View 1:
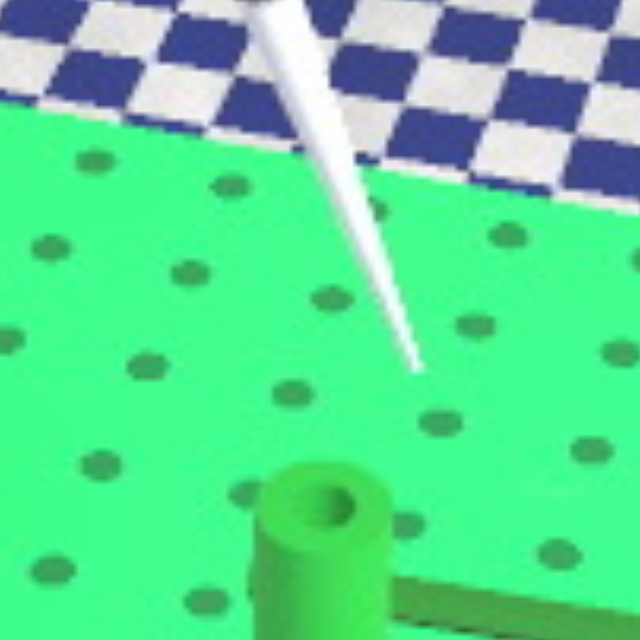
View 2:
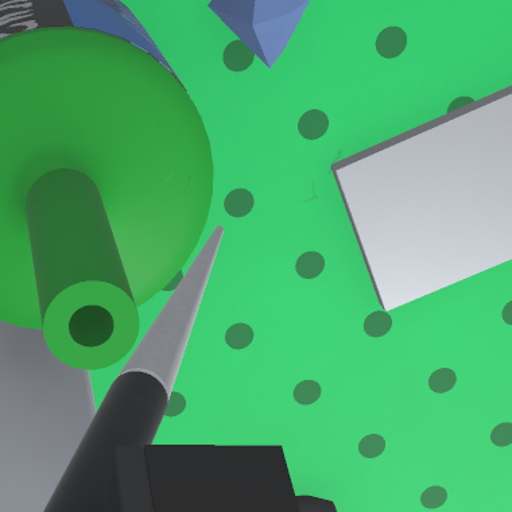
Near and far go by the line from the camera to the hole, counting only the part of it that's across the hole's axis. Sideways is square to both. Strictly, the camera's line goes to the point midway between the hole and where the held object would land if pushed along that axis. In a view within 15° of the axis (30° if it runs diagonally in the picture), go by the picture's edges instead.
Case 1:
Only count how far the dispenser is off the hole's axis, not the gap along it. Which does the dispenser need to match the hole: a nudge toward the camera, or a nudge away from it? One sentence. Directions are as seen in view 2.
It needs a nudge away from the camera.
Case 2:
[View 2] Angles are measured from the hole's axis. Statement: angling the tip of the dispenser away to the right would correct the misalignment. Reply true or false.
false
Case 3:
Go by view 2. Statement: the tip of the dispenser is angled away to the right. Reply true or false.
true
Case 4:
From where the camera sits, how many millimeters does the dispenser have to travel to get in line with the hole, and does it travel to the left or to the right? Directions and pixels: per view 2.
20 mm, to the left
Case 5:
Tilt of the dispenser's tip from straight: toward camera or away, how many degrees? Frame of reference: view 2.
Away, 7°
